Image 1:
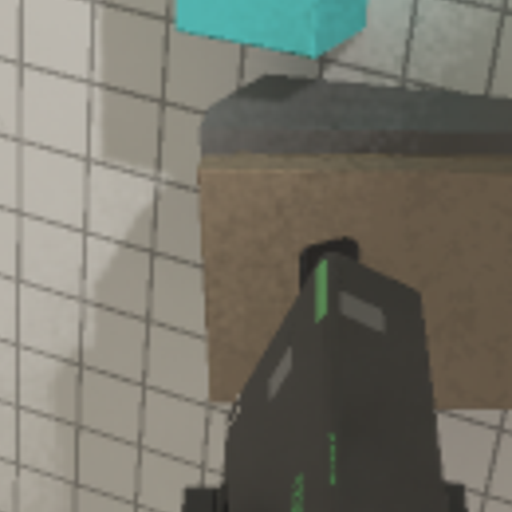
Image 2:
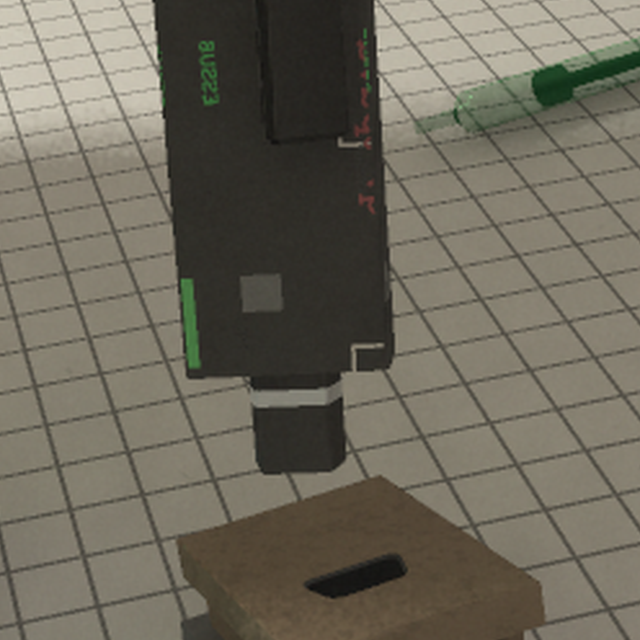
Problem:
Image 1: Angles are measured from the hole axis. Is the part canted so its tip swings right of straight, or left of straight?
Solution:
Left

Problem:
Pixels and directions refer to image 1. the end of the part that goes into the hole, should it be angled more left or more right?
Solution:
right

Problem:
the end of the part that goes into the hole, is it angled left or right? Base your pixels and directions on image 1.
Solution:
left

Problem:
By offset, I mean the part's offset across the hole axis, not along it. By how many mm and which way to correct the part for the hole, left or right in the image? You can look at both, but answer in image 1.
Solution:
1.0 mm right

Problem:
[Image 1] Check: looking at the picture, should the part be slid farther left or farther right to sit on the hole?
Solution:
Farther right

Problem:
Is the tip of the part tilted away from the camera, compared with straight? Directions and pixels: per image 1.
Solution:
No

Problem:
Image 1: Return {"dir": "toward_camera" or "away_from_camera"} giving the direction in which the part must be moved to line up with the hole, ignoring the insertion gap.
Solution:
{"dir": "away_from_camera"}

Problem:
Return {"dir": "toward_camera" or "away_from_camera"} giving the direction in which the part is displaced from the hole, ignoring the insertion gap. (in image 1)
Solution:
{"dir": "toward_camera"}

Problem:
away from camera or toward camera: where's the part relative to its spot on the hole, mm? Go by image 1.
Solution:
toward camera, 6.0 mm

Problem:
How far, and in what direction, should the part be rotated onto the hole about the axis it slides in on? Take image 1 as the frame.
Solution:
29 degrees counterclockwise

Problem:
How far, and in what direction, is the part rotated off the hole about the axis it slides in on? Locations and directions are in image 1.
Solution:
29 degrees clockwise
